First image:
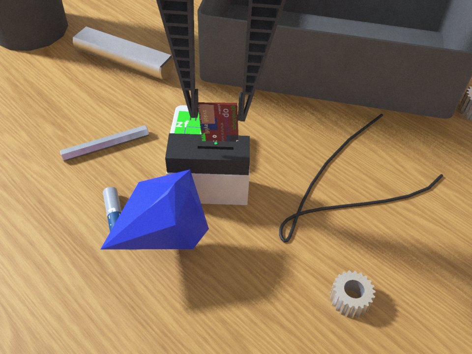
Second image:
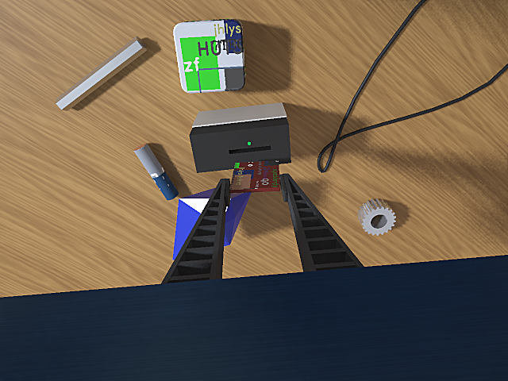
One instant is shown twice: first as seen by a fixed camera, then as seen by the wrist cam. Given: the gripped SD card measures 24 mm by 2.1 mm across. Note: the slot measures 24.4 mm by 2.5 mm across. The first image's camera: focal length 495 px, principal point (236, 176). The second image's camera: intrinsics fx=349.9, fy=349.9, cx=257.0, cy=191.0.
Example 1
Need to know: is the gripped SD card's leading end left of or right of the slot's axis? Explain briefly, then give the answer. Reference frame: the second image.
Leading end at (257, 163), slot at (250, 149)
Gap along the axis ≈ 11.3 mm
Pushed straight in, it lands at (256, 155)
Its miss has a component of 6.4 px right
Scale that way ≈ 1.73 px/mm
Offset = 6.4 / 1.73 = 3.7 mm
So: Right
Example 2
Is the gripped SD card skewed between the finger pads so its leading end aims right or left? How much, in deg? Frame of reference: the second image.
Right, 4°
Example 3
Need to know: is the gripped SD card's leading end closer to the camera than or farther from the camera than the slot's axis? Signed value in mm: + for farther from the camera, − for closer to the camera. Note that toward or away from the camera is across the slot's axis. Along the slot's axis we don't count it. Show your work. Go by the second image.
The second image: leading end at (257, 163), slot at (250, 149)
The first image: leading end at (220, 140), slot at (215, 147)
Let g be the gap along the axis, d the offset away from the second image's camera, and s the offset to the right in the second image
s ≈ 3.7 mm
In the second image it looks 7.3 mm out along the axis: 0.36 g + 0.93 d - 0.02 s = 7.3
In the first image it looks 4.9 mm out along the axis: 0.69 g - 0.72 d - 0.09 s = 4.9
Solving: g = 11.3 mm, d = 3.6 mm
So: 3.6
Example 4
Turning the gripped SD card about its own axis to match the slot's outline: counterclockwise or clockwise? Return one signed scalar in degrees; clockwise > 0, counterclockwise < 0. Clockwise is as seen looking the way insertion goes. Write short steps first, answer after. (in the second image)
Across its leading end, its midline runs from (235, 164) to (278, 162)
Matched to the slot, that would run from (235, 165) to (278, 161)
So it's rolled about 2° clockwise
So: -2
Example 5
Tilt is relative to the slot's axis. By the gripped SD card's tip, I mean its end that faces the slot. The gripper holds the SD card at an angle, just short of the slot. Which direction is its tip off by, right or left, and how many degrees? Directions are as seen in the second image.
Right, 3 degrees
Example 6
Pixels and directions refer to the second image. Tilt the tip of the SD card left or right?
Left
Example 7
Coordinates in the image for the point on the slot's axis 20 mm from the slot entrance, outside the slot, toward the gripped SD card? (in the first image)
(215, 126)
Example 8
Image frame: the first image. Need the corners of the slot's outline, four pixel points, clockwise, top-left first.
(197, 145), (233, 147), (233, 149), (197, 148)
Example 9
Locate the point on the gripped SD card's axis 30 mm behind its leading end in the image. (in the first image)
(217, 105)
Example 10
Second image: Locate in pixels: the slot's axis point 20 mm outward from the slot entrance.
(250, 163)
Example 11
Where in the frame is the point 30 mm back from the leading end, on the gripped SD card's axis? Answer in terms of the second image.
(254, 188)
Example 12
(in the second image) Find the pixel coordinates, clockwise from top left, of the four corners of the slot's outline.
(228, 150), (270, 145), (271, 149), (229, 154)
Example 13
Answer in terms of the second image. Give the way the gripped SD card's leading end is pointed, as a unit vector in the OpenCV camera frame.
[0.03, -0.47, 0.88]
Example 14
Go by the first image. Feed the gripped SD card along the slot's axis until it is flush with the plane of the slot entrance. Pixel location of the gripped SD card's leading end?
(220, 152)
